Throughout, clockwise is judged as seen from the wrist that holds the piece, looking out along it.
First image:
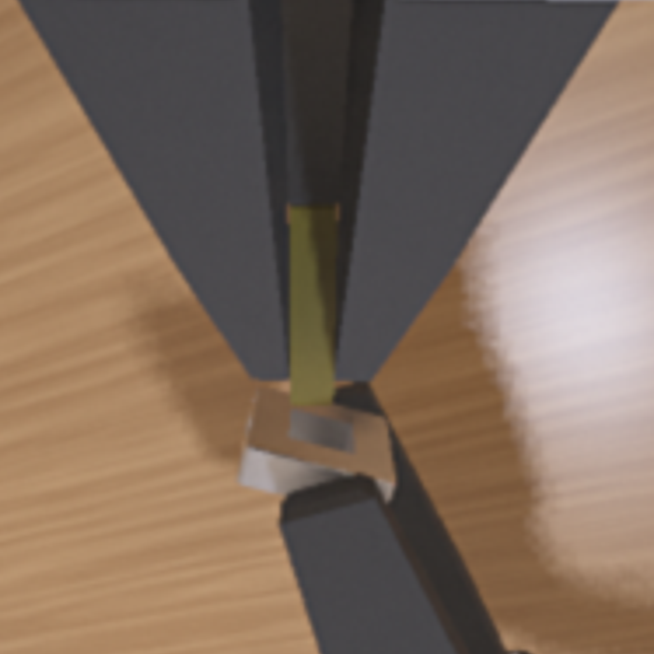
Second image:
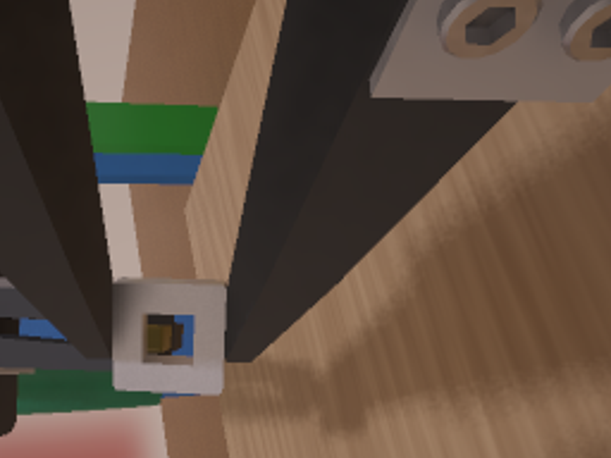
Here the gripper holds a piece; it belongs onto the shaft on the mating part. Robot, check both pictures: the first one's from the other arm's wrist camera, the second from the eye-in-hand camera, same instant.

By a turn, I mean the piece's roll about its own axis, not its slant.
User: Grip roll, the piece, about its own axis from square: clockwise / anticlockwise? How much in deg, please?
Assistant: Anticlockwise, 1°
